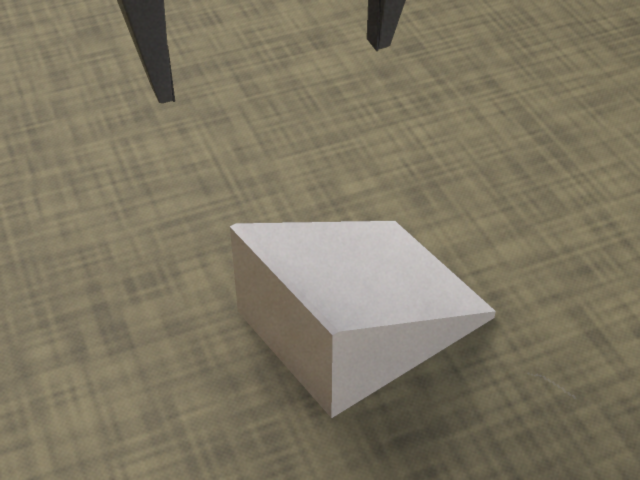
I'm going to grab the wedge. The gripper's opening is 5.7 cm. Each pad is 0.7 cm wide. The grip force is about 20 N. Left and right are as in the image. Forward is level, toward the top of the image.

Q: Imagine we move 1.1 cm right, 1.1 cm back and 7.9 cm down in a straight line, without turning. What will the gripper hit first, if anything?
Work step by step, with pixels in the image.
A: Path of the gripper's tip: (274, 69) to (317, 296)
Height above the table: 7.1 cm to -0.8 cm
After 6.6 cm, a finger hits the wedge at (399, 240).
Answer: The wedge
